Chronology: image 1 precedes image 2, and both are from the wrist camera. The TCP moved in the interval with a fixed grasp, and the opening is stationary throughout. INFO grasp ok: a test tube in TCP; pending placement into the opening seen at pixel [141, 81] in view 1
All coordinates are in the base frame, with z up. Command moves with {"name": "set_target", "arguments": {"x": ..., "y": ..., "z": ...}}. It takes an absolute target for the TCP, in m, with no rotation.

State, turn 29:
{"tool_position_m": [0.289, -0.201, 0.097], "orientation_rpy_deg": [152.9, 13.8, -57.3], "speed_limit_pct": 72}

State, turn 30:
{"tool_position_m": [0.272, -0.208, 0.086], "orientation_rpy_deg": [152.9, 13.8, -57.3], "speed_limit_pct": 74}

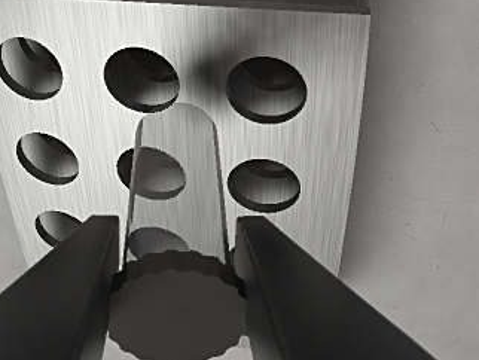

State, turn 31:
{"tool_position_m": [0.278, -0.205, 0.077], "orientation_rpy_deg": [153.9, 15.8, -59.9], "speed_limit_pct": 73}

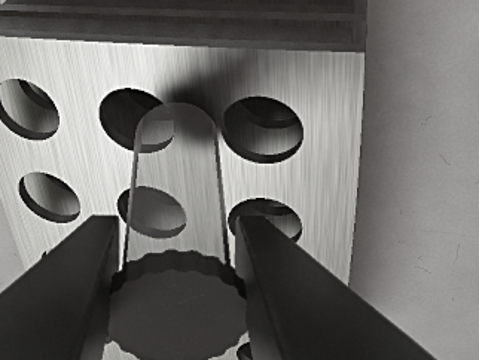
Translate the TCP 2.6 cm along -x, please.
{"name": "set_target", "arguments": {"x": 0.252, "y": -0.205, "z": 0.077}}
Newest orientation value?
[153.9, 15.8, -59.9]
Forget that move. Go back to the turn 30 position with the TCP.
{"name": "set_target", "arguments": {"x": 0.272, "y": -0.208, "z": 0.086}}
